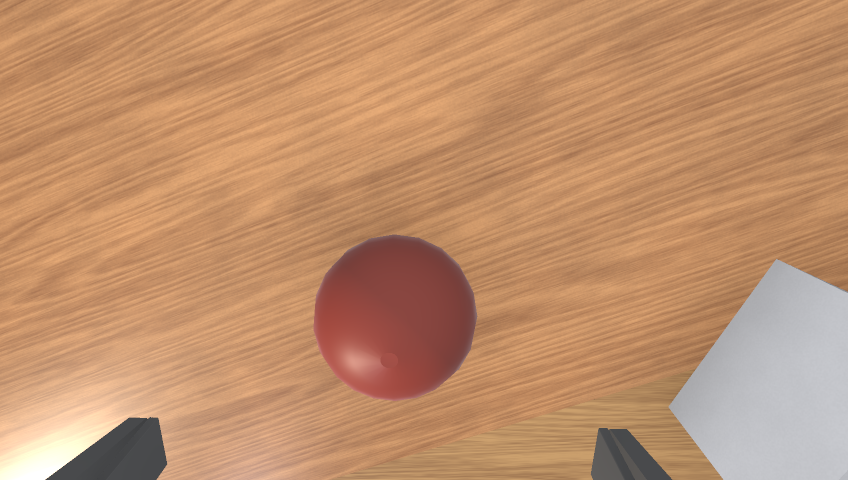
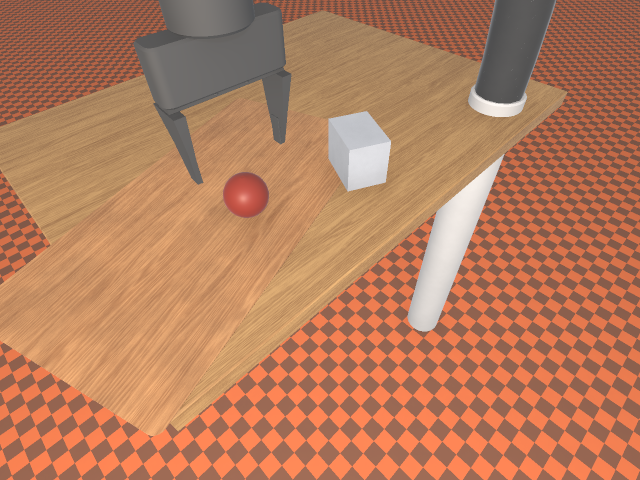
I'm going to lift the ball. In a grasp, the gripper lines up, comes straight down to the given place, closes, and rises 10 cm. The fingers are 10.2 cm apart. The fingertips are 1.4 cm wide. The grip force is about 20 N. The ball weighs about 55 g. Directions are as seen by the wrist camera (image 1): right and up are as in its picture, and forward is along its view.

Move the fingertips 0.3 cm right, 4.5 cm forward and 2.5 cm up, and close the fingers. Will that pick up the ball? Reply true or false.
true

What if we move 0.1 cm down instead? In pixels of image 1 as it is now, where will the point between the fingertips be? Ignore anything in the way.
(378, 448)

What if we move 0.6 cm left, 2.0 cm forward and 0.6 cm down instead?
(363, 434)

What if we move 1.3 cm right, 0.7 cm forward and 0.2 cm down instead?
(431, 439)

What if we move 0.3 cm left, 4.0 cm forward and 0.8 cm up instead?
(381, 365)

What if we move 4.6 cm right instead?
(574, 445)

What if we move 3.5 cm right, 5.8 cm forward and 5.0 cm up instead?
(490, 235)

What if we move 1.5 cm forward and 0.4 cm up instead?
(384, 403)
